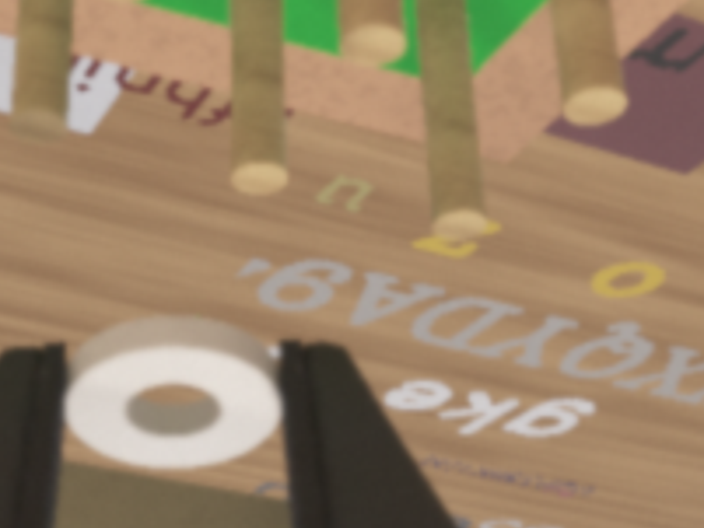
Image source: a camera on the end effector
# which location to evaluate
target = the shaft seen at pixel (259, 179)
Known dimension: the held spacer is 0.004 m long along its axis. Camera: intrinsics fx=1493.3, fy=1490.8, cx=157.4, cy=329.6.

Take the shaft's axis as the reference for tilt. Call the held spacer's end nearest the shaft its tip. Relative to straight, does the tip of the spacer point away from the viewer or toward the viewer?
away

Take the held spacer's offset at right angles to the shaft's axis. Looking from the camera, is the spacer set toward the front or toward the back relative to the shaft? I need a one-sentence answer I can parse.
It is set toward the front.

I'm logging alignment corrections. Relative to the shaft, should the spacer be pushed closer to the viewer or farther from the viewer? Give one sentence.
It should be pushed farther from the viewer.

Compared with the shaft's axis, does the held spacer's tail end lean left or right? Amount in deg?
right, 1°

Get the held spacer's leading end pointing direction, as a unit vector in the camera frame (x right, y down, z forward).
[0.00, -0.80, 0.60]

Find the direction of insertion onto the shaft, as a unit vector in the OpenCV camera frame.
[0.02, -0.89, 0.45]

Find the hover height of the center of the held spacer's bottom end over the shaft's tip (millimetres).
32 mm

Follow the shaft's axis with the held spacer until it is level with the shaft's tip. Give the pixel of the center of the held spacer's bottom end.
(175, 129)
